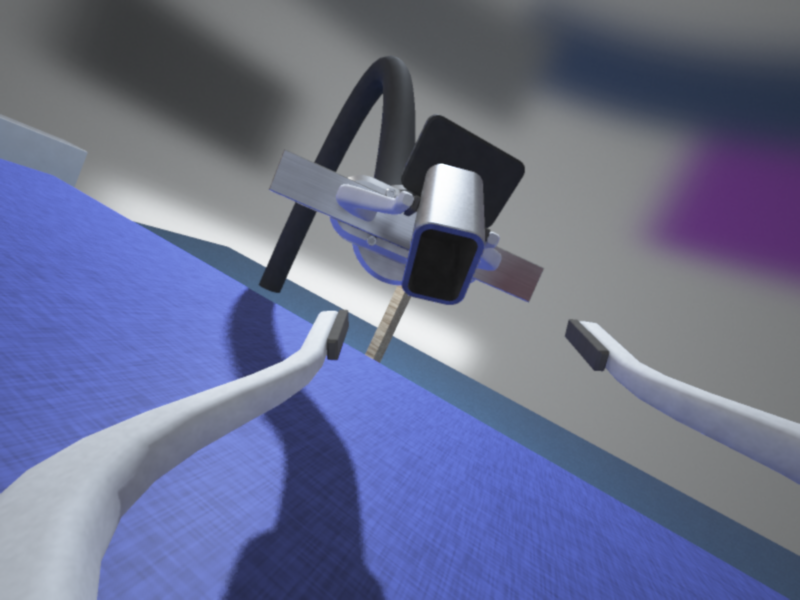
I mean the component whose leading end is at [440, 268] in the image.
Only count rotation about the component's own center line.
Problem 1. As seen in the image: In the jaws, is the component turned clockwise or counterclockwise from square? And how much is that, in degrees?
Counterclockwise, 12 degrees
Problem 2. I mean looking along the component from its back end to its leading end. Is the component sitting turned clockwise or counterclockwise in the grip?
Clockwise
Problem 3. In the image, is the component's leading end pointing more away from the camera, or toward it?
Toward
